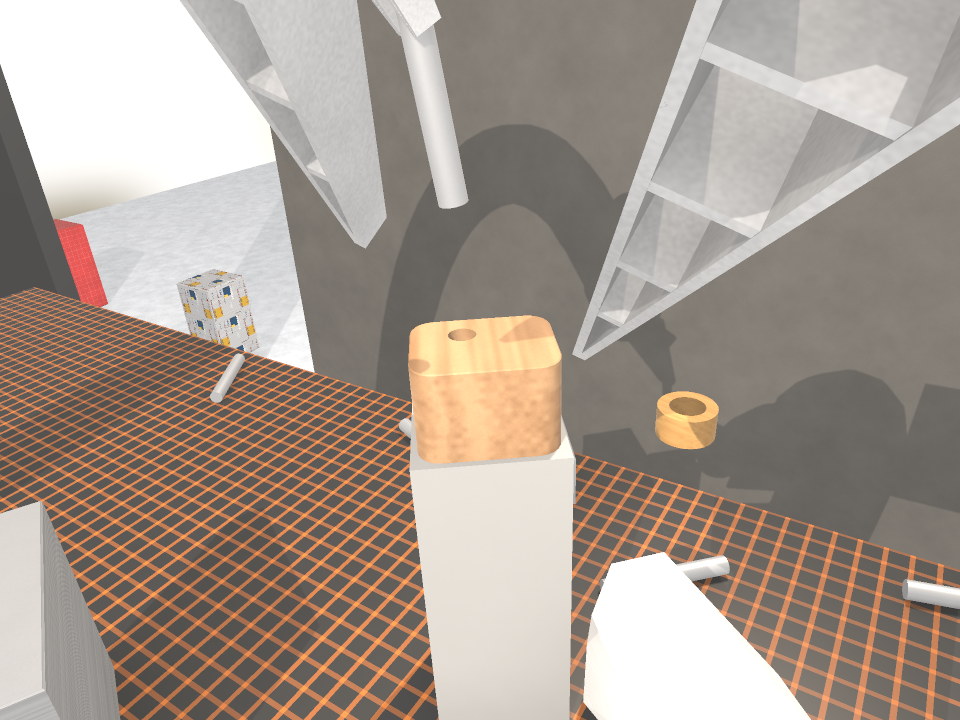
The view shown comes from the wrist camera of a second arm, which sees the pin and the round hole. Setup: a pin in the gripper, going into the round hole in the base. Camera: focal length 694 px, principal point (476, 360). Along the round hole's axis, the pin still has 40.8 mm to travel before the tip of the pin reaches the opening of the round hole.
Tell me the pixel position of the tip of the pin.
(453, 202)
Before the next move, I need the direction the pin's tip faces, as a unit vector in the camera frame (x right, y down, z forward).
[0.18, 0.84, 0.51]
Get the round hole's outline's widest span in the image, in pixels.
29
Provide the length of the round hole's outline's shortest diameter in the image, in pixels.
12
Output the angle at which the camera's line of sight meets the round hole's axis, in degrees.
65
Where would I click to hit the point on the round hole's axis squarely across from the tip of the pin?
(453, 203)
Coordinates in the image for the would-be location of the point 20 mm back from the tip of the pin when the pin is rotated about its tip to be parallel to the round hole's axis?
(448, 128)
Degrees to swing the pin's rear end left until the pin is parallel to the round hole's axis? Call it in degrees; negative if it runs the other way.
-8
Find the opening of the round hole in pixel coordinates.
(462, 334)
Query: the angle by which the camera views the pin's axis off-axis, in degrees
72
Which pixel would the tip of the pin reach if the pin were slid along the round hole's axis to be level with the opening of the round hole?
(462, 334)
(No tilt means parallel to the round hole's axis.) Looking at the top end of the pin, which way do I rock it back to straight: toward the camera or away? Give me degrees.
Away from the camera, 3°
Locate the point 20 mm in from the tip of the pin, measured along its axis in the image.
(438, 130)
